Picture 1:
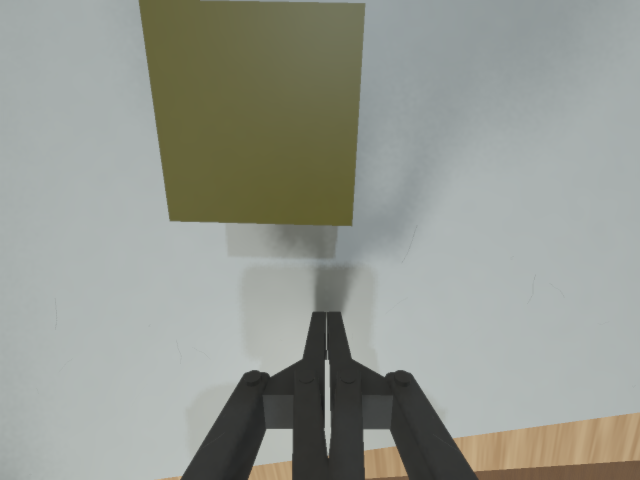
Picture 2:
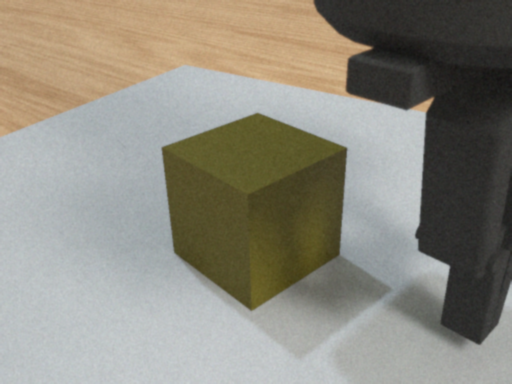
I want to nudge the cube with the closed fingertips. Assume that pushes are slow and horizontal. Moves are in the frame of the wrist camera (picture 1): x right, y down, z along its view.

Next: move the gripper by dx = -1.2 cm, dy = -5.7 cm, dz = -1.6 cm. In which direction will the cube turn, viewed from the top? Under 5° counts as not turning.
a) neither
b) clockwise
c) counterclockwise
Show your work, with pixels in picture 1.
The push goes from [326, 324] to [294, 182].
In picture 1, it goes mostly up.
The center of mass is at [275, 135]. Projected to the push's height, it's at [283, 140].
The push's line passes through the center of mass.
Pushing up, through the center of mass, slides it with almost no turn.
Answer: a
